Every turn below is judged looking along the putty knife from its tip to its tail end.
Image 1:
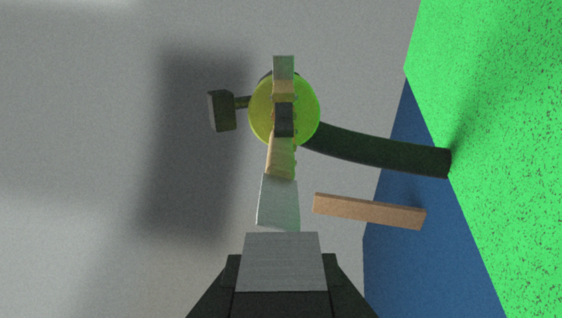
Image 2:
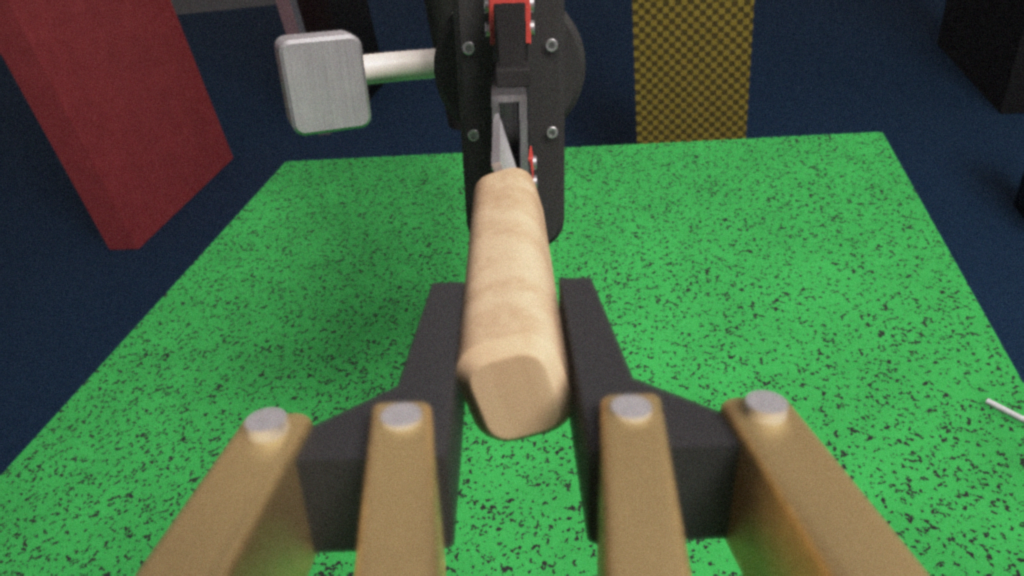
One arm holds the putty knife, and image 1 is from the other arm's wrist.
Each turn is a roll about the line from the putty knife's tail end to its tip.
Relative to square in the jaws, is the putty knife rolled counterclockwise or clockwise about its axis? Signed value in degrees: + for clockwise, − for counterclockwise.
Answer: 16
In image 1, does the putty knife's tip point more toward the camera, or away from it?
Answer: toward
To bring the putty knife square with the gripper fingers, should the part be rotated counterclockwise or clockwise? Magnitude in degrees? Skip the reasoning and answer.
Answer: 16° counterclockwise
